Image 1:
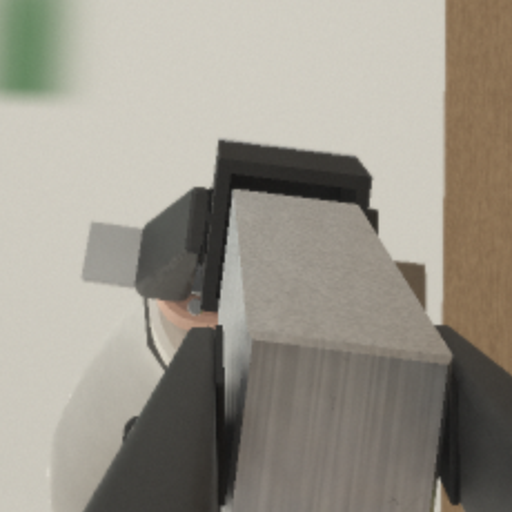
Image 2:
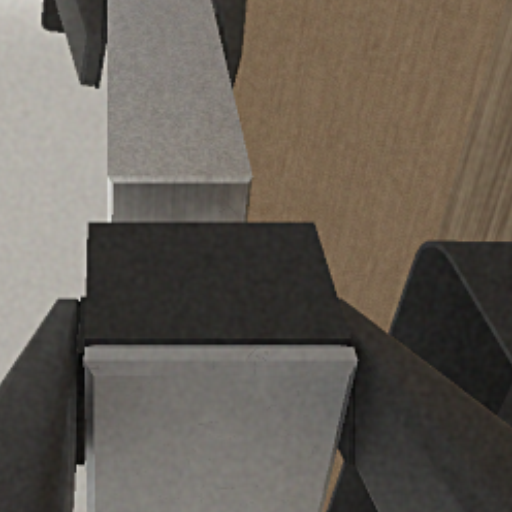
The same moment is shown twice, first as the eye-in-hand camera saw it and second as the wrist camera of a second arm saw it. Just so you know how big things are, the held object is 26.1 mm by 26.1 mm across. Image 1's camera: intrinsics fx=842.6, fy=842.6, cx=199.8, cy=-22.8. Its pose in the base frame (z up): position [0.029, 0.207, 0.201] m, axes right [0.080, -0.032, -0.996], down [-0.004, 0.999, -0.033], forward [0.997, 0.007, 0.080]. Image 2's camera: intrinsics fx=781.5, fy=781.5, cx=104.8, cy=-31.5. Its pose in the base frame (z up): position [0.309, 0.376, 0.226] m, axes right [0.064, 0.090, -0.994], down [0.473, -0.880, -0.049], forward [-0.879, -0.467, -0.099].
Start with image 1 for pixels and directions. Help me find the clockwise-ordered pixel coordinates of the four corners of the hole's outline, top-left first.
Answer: (231, 173), (356, 189), (341, 314), (215, 298)
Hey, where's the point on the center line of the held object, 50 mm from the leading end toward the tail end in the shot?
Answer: (317, 370)
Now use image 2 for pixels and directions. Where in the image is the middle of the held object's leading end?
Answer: (177, 232)
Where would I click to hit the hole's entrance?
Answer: (194, 299)
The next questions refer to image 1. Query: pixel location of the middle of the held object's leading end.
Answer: (287, 257)
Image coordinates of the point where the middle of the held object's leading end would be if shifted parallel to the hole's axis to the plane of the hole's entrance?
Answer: (281, 232)
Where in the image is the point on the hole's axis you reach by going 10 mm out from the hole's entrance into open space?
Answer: (290, 258)
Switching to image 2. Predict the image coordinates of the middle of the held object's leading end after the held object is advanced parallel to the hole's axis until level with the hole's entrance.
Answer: (185, 309)
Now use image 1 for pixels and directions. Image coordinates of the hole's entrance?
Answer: (286, 244)
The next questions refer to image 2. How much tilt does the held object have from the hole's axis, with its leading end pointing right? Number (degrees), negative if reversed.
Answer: -0.1
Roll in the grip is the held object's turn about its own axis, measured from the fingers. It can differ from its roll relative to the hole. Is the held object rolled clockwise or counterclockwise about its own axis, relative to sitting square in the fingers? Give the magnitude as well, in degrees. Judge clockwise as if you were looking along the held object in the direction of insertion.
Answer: clockwise, 7.8 degrees
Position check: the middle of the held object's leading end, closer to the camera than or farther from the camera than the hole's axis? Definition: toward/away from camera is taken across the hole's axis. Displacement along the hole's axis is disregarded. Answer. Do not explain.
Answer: farther
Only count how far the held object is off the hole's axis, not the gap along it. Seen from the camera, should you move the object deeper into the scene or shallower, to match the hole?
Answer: Shallower
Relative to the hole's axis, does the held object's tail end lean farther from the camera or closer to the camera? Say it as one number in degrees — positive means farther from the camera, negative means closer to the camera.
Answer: 0.0
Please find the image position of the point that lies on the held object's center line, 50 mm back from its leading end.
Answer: (160, 75)
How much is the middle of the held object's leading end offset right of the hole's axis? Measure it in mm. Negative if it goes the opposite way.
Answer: -2
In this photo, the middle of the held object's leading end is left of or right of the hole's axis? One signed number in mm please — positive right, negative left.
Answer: -2
